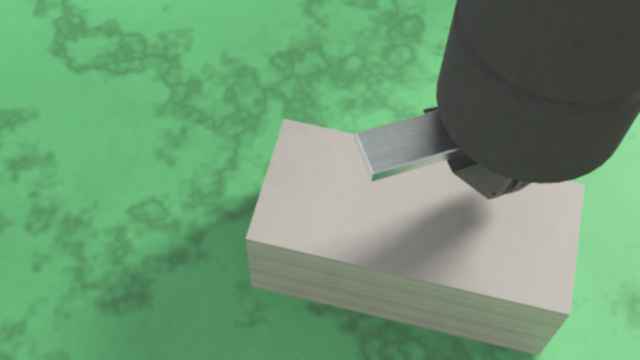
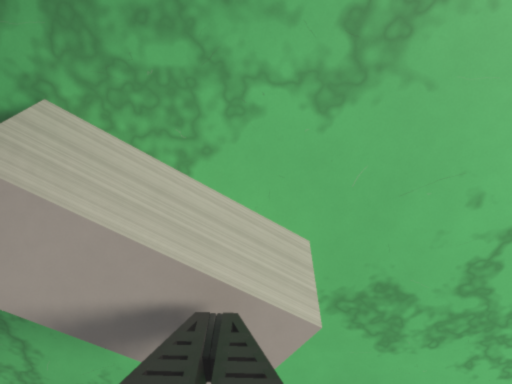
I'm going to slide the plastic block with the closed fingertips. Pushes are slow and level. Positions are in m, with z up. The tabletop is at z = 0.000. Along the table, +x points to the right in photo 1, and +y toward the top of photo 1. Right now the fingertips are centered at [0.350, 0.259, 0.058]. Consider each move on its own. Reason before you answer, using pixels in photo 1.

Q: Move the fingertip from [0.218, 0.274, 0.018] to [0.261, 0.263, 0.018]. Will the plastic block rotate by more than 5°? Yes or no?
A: Center of mass: [411, 237]
Path: [190, 192] to [284, 214]
The line of the push goes through the center of mass.
That leaves almost no lever to turn it.
Answer: No

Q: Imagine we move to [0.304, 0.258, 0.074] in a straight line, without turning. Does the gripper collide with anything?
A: Path of the gripper's tip: [497, 181] to [390, 163]
Height above the table: 0.058 m to 0.074 m
Nothing is in the way.
Answer: No.
